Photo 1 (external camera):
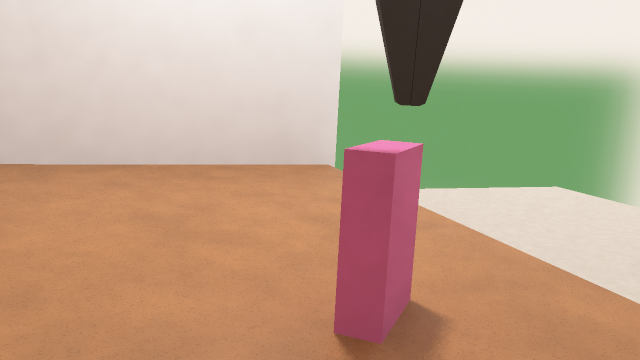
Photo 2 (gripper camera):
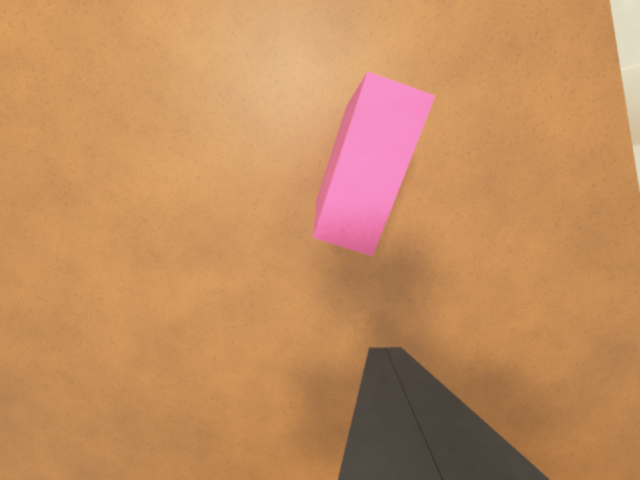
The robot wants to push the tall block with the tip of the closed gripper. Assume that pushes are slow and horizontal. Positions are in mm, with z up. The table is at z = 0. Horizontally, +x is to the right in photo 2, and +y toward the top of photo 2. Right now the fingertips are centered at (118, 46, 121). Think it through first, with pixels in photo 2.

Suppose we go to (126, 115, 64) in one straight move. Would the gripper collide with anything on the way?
Path of the gripper's tip: (384, 353) to (384, 157)
Height above the table: 121 mm to 64 mm
After 39 mm, a finger hits the tall block at (374, 250).
Answer: Yes
